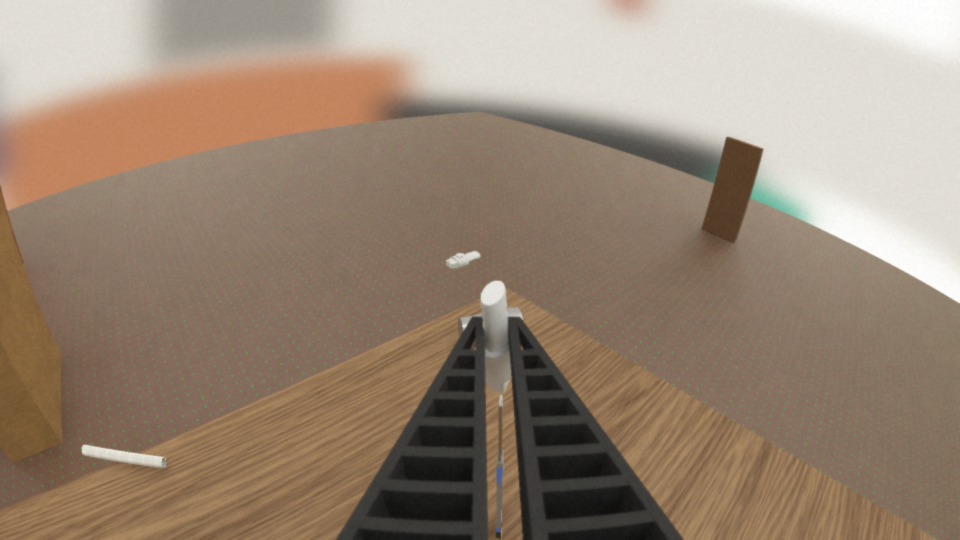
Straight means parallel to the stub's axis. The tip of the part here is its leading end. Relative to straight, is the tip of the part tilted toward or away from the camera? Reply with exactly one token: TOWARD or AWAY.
AWAY
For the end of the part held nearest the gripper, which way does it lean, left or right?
left
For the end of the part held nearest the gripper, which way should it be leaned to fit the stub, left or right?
right
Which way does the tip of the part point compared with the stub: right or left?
Right
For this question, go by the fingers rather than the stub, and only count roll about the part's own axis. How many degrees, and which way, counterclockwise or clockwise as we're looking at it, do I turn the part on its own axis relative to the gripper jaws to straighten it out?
19 degrees counterclockwise
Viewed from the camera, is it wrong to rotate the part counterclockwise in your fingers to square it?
No
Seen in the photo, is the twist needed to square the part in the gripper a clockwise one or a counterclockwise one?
It's a counterclockwise twist.
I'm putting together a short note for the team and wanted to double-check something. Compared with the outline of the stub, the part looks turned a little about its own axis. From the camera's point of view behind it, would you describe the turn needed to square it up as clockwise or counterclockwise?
Counterclockwise
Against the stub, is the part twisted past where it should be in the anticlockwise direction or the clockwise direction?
clockwise
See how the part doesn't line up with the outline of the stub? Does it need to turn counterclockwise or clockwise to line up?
counterclockwise
